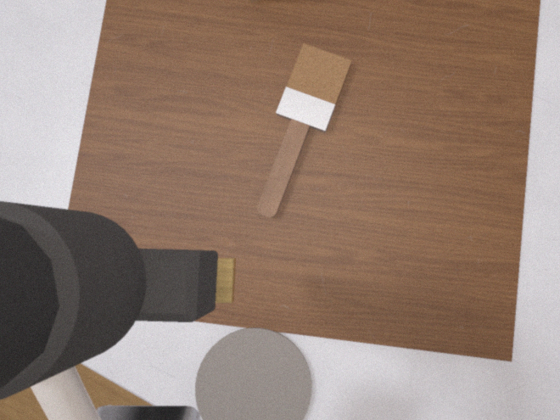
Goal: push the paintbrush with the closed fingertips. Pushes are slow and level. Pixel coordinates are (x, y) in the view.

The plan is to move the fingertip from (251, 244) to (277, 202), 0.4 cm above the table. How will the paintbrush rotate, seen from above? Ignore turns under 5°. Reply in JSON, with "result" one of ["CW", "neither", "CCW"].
{"result": "neither"}
